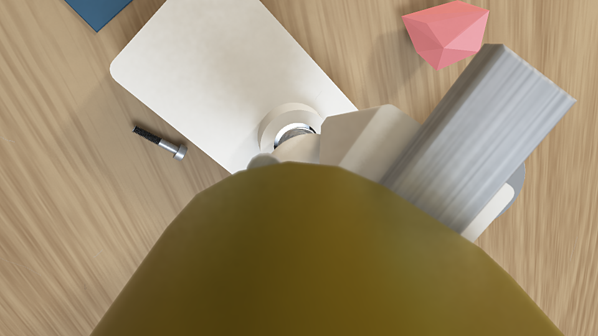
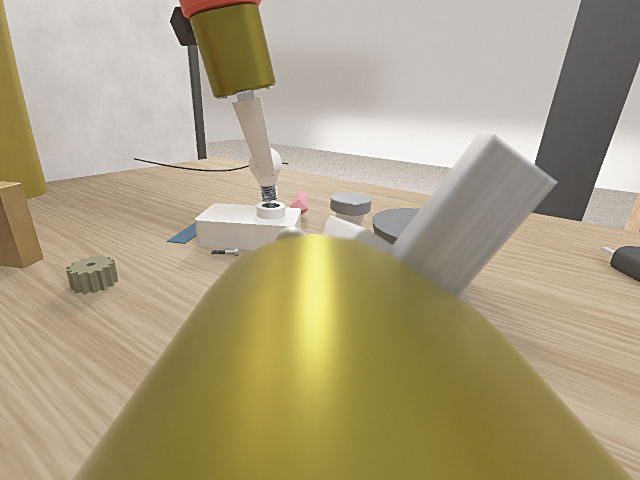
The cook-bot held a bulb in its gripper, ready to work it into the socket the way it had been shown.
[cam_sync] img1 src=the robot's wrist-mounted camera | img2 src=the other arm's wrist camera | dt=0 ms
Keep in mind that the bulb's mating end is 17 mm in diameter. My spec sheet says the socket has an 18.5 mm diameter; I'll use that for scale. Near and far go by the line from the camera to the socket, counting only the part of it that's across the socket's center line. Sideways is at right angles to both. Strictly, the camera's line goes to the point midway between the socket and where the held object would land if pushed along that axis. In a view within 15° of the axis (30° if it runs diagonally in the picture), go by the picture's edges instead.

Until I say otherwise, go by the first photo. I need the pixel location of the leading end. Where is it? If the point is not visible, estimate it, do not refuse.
x=298, y=146
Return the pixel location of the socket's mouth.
x=296, y=144
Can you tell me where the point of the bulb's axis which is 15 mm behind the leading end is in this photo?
x=303, y=160
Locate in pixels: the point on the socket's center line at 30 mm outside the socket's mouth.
x=314, y=178
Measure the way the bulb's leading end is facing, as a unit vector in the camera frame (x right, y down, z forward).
[-0.11, -0.37, 0.92]
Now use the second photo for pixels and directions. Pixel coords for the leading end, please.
x=269, y=200
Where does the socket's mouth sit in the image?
x=270, y=205
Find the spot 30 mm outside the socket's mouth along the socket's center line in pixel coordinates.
x=270, y=175
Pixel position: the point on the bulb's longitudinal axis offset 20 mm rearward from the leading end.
x=267, y=180
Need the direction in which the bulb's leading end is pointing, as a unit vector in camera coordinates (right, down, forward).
[0.06, 0.91, 0.40]
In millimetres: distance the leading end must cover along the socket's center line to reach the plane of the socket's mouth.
5 mm
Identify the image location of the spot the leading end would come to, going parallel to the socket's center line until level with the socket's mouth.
x=269, y=205
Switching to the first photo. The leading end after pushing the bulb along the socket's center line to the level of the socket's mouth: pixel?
x=295, y=142
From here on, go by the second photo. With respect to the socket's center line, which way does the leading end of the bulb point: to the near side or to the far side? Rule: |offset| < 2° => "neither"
neither
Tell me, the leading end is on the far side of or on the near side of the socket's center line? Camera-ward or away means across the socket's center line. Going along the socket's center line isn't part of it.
far side
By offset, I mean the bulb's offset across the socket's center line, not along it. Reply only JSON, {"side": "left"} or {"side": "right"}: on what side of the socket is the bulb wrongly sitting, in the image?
{"side": "left"}
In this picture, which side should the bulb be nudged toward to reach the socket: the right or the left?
It should be nudged toward the right.
